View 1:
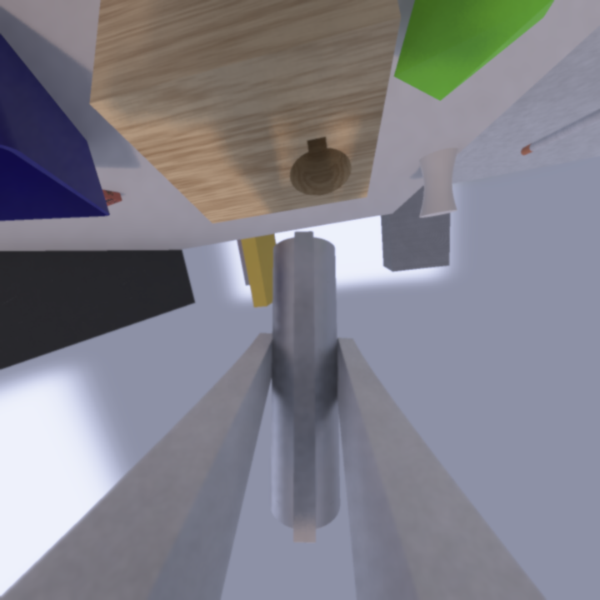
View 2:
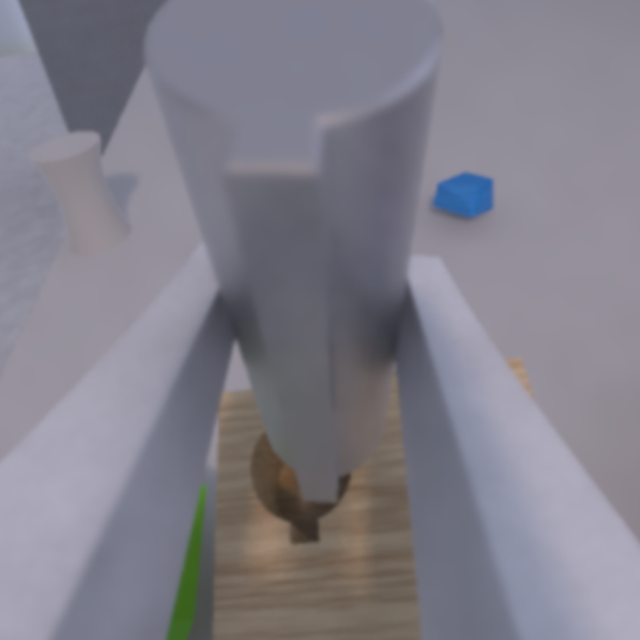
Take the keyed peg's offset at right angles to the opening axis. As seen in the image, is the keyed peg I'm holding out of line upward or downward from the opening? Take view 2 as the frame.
upward

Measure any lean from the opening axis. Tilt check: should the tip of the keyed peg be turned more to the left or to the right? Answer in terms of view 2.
right

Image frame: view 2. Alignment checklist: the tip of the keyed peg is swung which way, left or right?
left

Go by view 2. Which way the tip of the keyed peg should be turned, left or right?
It should be turned to the right.

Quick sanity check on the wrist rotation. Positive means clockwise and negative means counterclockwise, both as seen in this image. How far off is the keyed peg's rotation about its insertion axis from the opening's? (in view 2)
8°

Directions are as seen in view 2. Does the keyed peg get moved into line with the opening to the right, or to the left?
left

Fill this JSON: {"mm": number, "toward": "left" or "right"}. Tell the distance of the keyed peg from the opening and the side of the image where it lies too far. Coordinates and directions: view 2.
{"mm": 10.0, "toward": "right"}

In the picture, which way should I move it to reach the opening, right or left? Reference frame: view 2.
left

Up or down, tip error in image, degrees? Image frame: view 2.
Down 3°
